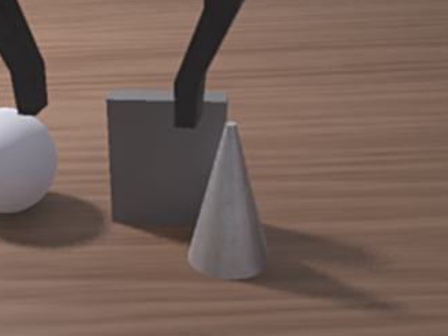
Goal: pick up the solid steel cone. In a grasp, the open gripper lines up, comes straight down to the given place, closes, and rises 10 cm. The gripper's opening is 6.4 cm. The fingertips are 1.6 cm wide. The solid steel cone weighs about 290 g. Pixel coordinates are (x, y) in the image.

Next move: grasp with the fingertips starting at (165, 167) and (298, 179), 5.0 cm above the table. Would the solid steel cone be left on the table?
No.
